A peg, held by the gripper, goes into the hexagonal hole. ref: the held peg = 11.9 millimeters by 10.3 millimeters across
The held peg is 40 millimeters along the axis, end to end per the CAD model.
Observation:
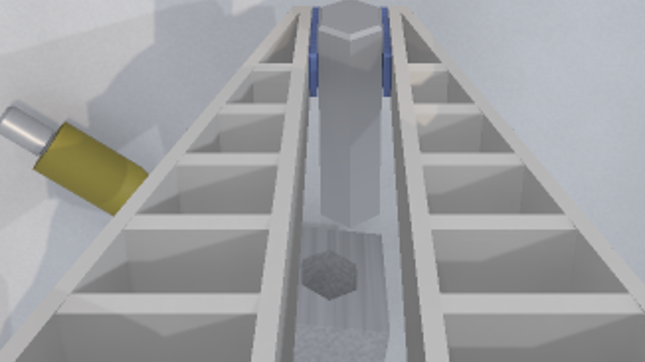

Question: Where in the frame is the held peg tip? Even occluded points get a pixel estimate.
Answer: (350, 203)
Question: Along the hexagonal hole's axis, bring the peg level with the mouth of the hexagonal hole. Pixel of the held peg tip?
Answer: (336, 288)
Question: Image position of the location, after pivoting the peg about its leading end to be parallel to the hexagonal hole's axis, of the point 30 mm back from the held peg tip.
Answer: (374, 54)
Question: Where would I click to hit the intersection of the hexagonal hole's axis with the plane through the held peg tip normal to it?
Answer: (342, 190)
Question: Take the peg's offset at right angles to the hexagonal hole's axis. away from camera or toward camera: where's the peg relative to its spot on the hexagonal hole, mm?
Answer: toward camera, 3.1 mm
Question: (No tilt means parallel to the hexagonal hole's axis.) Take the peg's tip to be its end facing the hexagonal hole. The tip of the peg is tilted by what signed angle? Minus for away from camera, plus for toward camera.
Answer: -8°
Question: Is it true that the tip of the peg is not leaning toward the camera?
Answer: Yes
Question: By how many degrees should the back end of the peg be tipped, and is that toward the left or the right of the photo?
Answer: 7°, toward the right.
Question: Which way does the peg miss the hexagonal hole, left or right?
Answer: right
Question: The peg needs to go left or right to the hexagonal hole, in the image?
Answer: Left
